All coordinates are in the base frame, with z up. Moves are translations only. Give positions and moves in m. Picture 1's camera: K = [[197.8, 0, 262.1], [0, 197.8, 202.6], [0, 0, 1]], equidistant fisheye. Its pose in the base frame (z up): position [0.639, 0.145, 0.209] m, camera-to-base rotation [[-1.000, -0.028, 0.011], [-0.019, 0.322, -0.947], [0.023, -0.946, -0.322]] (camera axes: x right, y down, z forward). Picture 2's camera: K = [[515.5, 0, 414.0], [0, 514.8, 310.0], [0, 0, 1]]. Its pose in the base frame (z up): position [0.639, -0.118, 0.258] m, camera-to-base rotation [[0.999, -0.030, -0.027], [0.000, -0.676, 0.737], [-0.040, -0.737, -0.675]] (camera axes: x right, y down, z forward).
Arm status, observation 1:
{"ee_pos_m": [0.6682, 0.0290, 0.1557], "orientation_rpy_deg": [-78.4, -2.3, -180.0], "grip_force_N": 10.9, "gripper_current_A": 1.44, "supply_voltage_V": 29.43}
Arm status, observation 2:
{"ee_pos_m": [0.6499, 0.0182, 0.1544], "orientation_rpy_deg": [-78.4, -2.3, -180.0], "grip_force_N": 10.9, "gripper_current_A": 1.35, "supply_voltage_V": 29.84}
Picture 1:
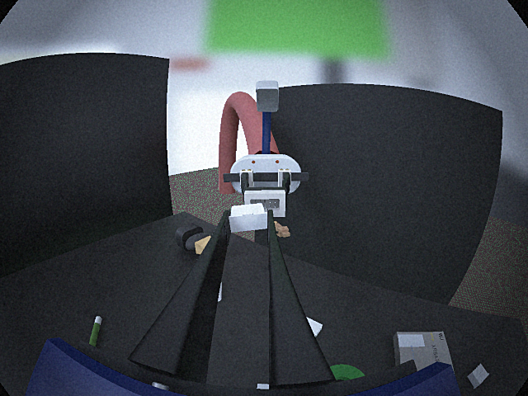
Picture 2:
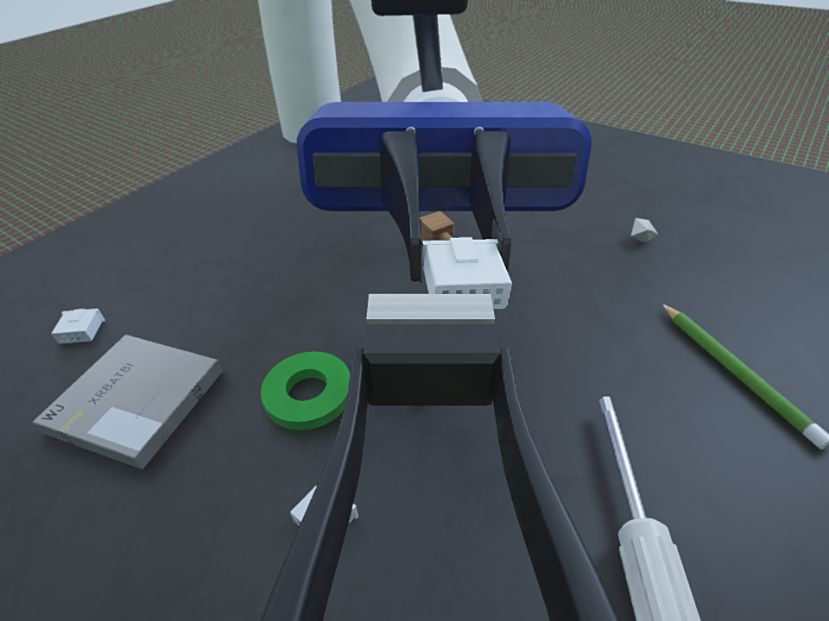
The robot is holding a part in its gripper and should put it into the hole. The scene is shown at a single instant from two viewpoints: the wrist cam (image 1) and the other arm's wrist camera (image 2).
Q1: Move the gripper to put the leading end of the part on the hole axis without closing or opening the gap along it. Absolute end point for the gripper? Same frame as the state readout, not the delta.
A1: [0.6364, 0.0182, 0.1555]

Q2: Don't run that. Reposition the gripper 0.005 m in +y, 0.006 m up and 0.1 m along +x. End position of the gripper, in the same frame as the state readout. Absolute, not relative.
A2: [0.7499, 0.0232, 0.1604]
